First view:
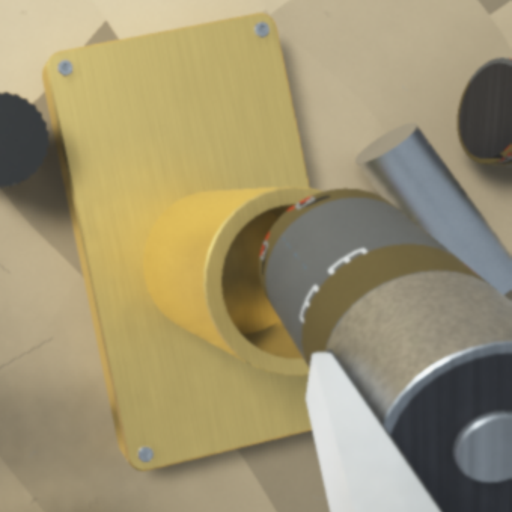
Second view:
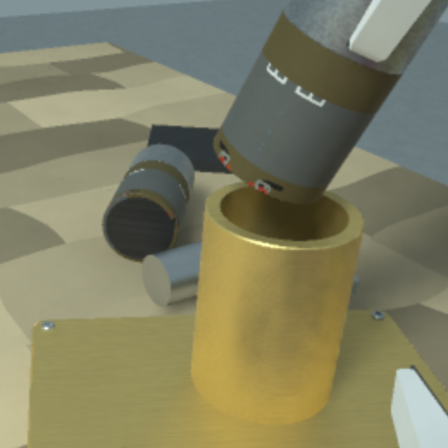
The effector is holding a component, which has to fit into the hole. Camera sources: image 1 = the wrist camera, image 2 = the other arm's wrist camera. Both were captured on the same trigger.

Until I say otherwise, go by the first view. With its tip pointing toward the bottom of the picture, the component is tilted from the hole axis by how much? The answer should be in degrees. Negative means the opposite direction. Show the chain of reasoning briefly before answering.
Tip at (335, 259)
50 mm back along its center line: (453, 398)
If it were straight, that would be at (495, 282)
The difference has a component of 121.8 px toward the bottom of the picture
At about 6.57 px/mm, that's 121.8 / 6.57 = 18.5 mm
Its back end leans asin(18.5 / 50) = 22° that way, so its tip points toward the top of the picture
So: -22
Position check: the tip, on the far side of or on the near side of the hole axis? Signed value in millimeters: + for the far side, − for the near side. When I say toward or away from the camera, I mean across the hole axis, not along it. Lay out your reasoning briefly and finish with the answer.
The first view: tip at (335, 259), hole at (296, 281)
The second view: tip at (266, 167), hole at (283, 210)
Let g be the gap along the axis, d the offset away from the first view's camera, and s the offset downward in the first view
s ≈ -6.2 mm
In the first view it looks 6.8 mm out along the axis: 0.42 g + 0.91 d + 0.04 s = 6.8
In the second view it looks 11.1 mm out along the axis: 0.91 g + 0.42 d - 0.02 s = 11.1
Solving: g = 10.8 mm, d = 2.8 mm
So: 2.8
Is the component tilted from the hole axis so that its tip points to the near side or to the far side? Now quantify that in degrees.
1° to the far side
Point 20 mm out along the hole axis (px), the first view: (339, 290)
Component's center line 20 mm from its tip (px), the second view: (303, 105)
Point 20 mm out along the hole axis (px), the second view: (293, 142)
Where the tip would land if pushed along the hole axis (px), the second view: (262, 203)
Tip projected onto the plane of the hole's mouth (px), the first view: (311, 256)
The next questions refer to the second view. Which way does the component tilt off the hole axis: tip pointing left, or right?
Left
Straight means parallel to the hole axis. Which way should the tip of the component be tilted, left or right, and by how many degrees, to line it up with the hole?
Right, 22 degrees
